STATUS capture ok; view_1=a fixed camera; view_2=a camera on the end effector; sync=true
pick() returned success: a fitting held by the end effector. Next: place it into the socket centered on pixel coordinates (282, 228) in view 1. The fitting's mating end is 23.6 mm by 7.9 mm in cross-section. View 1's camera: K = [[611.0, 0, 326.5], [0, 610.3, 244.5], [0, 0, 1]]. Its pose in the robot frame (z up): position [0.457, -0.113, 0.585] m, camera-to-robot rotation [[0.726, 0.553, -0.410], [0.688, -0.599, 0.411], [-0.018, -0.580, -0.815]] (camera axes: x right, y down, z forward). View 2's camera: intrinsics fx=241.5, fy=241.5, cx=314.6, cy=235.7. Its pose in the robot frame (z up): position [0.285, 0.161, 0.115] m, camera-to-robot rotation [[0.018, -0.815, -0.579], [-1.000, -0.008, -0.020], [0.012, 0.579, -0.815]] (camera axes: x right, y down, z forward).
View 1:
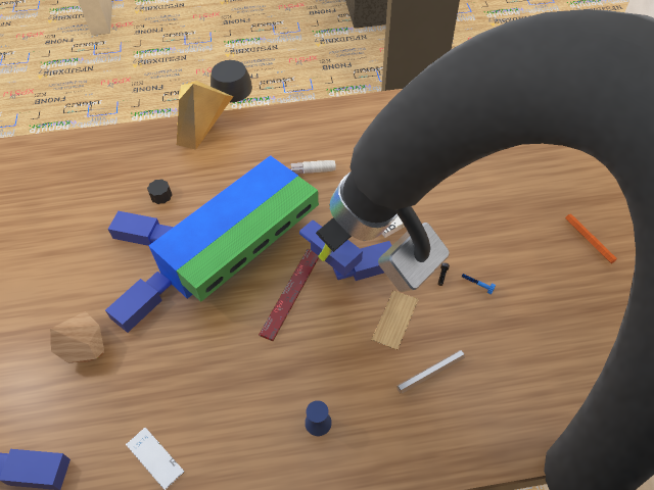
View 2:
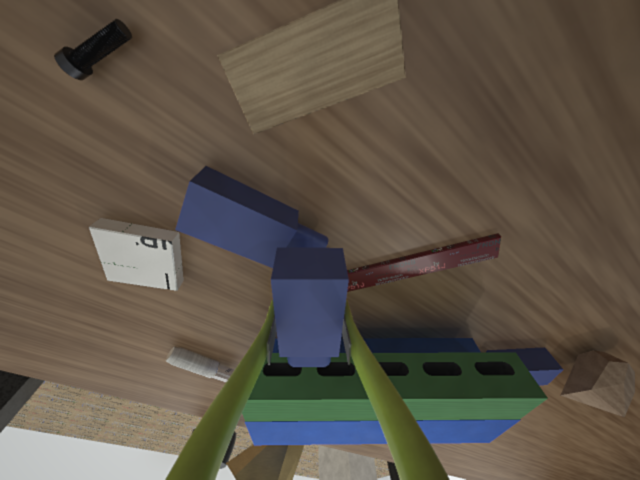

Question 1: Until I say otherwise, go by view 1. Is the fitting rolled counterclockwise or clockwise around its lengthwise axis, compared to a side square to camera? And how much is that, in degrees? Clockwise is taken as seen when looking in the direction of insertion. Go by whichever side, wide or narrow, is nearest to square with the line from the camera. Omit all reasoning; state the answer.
27° clockwise

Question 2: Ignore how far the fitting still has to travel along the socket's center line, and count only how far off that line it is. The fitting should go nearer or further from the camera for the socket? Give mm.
Nearer, 3 mm.

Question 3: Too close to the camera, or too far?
Too far.

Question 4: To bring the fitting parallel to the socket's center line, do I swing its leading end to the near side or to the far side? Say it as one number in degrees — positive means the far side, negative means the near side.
1

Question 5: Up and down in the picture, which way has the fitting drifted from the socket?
Up

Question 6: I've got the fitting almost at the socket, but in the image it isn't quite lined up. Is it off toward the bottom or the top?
top

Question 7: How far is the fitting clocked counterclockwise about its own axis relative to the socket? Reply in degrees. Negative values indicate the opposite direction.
0
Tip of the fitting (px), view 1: (306, 227)
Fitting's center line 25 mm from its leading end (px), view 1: (322, 239)
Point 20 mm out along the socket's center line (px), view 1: (295, 238)
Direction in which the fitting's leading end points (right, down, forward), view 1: [-0.73, -0.57, 0.39]
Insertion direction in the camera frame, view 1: [-0.73, -0.55, 0.41]
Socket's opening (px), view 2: (336, 369)
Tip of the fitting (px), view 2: (309, 360)
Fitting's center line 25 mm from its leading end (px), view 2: (309, 332)
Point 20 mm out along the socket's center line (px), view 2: (338, 351)
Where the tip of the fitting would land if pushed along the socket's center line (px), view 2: (309, 377)
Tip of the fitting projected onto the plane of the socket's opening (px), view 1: (293, 217)
